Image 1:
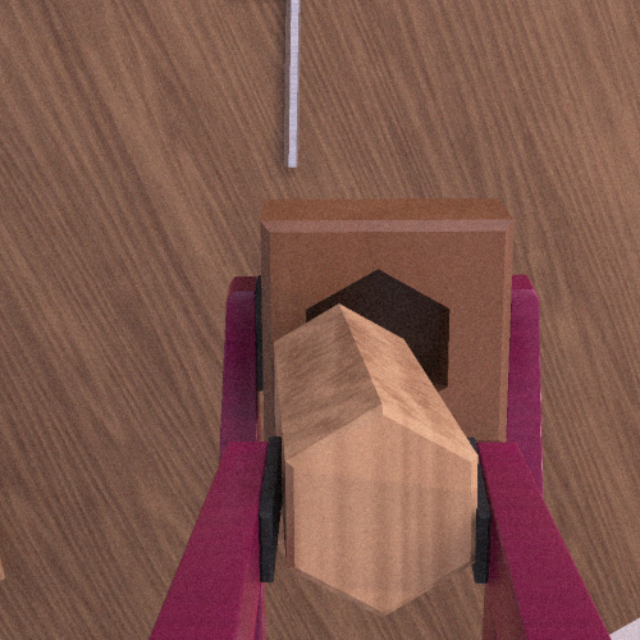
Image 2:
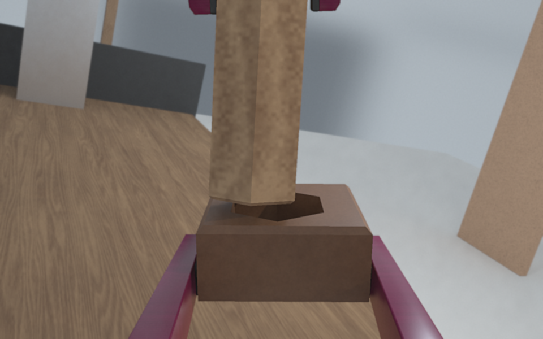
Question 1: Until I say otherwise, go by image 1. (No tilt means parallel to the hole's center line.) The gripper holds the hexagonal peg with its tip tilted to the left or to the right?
The tip is tilted to the left.
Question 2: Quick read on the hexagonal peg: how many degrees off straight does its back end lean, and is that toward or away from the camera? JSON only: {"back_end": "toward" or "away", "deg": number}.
{"back_end": "toward", "deg": 6}
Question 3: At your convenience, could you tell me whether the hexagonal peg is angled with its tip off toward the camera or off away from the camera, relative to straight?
Away
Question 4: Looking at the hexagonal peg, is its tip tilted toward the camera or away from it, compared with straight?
away
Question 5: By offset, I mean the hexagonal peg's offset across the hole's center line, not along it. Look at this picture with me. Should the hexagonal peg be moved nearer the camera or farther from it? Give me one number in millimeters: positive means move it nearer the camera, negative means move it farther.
+3 mm
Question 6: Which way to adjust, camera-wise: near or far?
Near.
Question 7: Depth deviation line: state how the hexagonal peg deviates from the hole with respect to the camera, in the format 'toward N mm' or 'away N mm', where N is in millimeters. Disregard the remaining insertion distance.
away 3 mm
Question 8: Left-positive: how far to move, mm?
-6 mm
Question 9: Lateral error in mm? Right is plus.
-6 mm
